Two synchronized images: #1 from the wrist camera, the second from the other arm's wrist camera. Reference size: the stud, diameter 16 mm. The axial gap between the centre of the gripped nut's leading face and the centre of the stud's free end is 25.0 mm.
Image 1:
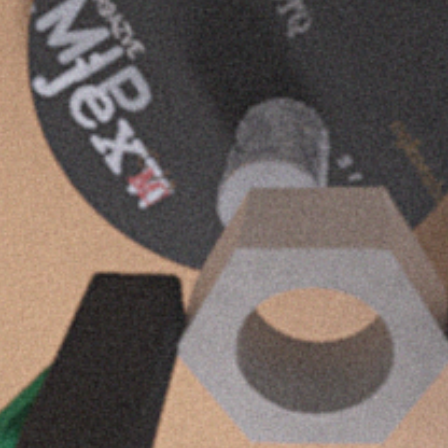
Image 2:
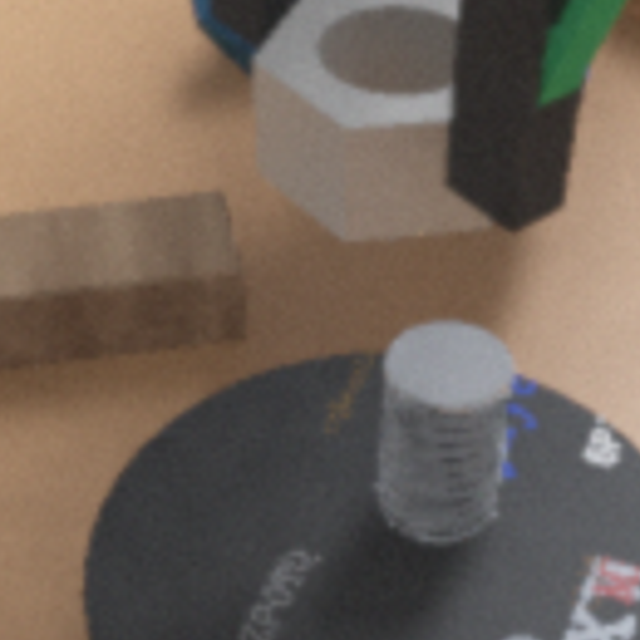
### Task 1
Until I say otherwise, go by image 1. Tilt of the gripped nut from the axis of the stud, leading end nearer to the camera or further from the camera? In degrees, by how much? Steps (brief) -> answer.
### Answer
If it were straight, the gripped nut would be seen about 33° from end-on
It's seen about 33° from end-on
Its rear end leans 33 - 33 = 0°
Final answer: 0°

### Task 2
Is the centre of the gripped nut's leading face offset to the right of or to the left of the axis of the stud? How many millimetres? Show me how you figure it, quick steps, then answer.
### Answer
Leading end at (318, 284), stud at (270, 207)
Gap along the axis ≈ 25.0 mm
Pushed straight on, it lands at (324, 188)
Its miss has a component of 51.4 px to the right
Scale that way ≈ 6.98 px/mm
Offset = 51.4 / 6.98 = 7.4 mm
Final answer: Right, 7.4 mm

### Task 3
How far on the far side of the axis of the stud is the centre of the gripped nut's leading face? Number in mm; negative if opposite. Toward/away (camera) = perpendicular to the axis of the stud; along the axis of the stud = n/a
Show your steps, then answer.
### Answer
Image 1: leading end at (318, 284), stud at (270, 207)
Image 2: leading end at (394, 163), stud at (449, 362)
Let g be the gap along the axis, d the offset away from image 1's camera, and s the offset to the right in image 1
s ≈ 7.4 mm
In image 1 it looks 7.8 mm out along the axis: 0.48 g + 0.88 d - 0.05 s = 7.8
In image 2 it looks 20.6 mm out along the axis: 0.74 g + 0.41 d + 0.54 s = 20.6
Solving: g = 24.8 mm, d = -4.2 mm
Final answer: -4.2
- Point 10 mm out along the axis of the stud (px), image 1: (264, 243)
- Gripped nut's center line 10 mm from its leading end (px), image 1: (315, 334)
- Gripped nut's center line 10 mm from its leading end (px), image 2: (398, 81)
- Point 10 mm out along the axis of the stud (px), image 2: (455, 297)
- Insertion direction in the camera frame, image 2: [-0.01, 0.65, 0.76]
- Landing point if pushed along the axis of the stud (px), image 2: (386, 338)
